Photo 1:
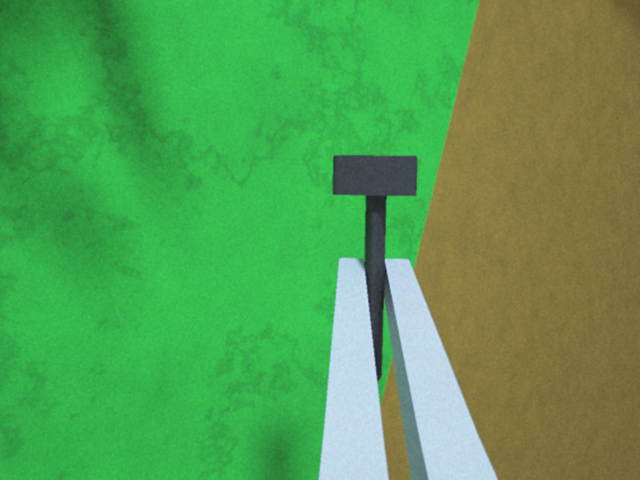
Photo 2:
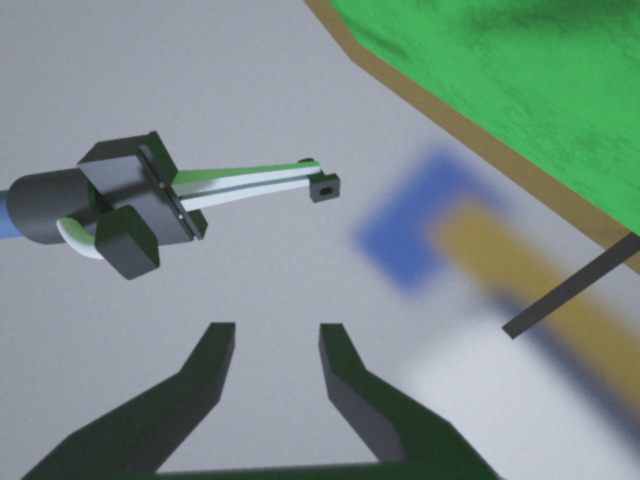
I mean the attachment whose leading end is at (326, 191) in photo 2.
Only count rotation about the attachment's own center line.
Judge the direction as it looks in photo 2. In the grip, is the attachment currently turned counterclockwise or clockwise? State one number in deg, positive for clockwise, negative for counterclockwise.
7

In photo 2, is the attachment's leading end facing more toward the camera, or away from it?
Toward

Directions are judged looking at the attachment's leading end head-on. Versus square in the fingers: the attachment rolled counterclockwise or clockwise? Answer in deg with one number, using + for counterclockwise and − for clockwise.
-7
